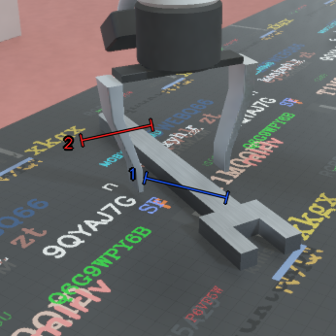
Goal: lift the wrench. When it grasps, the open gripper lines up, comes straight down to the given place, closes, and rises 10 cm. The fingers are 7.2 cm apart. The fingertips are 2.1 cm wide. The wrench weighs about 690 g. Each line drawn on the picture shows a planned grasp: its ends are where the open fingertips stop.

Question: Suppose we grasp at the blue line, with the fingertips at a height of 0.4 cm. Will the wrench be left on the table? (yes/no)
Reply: yes
